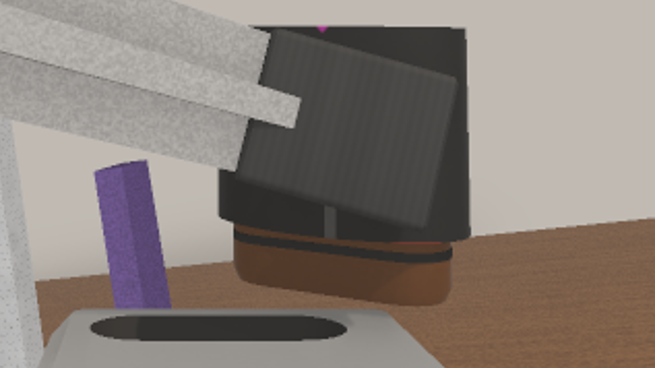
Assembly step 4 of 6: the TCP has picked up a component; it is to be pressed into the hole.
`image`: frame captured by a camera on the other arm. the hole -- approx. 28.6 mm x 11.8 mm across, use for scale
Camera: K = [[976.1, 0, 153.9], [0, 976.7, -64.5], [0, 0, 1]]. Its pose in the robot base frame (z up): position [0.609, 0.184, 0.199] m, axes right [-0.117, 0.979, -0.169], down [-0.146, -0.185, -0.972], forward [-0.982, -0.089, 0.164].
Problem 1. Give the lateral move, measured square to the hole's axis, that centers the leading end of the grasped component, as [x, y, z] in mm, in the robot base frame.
[14.1, -14.0, 2.5]
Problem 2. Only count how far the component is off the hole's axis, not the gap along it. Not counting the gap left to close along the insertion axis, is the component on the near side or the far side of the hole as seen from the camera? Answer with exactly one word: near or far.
far
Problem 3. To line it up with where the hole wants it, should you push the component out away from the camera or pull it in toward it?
Pull in
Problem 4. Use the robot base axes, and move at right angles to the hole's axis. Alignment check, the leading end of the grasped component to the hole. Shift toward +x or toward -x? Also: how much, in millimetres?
+x, 14.1 mm
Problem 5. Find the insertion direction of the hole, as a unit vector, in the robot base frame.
[0.01, -0.17, -0.99]
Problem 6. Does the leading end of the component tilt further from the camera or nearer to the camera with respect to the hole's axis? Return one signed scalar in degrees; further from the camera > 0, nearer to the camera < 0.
2.6
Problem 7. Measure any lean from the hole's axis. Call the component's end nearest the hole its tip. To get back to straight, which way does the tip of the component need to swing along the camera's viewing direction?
Toward the camera
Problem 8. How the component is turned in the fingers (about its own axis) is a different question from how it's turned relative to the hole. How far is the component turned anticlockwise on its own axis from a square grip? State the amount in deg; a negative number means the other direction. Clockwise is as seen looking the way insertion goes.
-29.8
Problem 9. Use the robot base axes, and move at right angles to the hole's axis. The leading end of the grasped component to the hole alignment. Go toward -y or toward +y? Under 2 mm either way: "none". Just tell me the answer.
-y
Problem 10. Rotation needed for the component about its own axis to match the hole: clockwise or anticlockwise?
anticlockwise
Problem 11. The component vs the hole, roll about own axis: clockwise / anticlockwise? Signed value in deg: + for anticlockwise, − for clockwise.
-29.9
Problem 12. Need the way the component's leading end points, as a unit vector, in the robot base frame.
[-0.04, -0.19, -0.98]
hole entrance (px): (217, 327)
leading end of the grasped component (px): (338, 286)
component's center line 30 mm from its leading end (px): (336, 43)
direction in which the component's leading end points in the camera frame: [-0.01, 0.99, -0.11]
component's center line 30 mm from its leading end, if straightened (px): (331, 43)
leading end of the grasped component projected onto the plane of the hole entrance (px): (338, 303)
